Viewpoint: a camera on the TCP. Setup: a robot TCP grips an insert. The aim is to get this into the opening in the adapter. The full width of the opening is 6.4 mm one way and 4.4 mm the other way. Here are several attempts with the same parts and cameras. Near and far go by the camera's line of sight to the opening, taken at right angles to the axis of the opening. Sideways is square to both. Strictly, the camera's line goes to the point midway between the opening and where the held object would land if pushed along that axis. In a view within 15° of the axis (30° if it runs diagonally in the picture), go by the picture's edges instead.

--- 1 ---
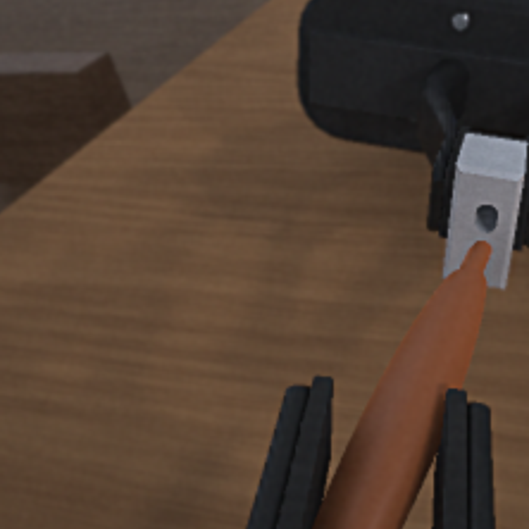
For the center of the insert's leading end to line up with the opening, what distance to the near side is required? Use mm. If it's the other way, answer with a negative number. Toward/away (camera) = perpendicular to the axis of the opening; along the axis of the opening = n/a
1.2

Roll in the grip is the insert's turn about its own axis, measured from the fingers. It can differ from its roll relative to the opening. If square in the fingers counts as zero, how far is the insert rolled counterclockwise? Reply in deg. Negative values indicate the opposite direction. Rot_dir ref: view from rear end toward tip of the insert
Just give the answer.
-26

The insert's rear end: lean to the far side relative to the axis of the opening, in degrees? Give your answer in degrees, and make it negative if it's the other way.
4

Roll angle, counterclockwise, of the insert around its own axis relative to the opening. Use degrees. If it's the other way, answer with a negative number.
-27

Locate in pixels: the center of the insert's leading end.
(479, 251)

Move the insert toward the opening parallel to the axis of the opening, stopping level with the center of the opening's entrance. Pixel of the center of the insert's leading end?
(484, 223)

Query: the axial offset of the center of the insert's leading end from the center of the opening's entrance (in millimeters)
9.6

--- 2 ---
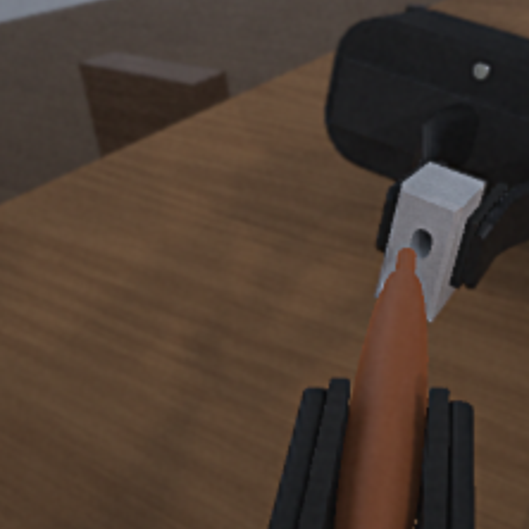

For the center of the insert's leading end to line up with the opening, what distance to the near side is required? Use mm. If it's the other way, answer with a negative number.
-0.1

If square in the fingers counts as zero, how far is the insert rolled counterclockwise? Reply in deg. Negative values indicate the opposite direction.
0

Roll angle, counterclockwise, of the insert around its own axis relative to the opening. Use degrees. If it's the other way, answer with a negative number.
7

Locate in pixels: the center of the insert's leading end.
(406, 260)

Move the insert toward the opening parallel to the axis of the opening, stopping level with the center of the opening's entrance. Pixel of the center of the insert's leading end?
(421, 244)

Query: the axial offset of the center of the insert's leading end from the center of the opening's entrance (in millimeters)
7.5

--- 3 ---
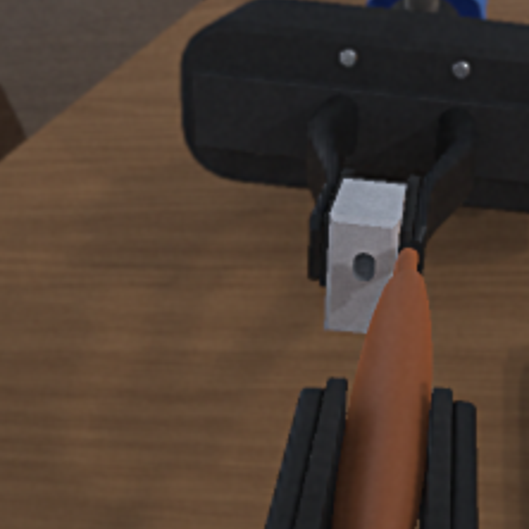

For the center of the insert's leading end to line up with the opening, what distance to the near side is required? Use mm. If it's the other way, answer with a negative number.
-4.8

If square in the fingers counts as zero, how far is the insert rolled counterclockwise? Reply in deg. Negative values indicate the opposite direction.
-17

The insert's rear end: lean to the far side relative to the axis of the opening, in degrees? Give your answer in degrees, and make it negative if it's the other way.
-1

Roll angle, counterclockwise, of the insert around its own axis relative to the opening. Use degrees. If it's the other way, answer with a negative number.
-17

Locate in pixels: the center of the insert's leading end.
(406, 260)

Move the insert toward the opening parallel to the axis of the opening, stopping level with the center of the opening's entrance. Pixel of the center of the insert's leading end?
(407, 253)

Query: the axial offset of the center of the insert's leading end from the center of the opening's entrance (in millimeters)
2.1
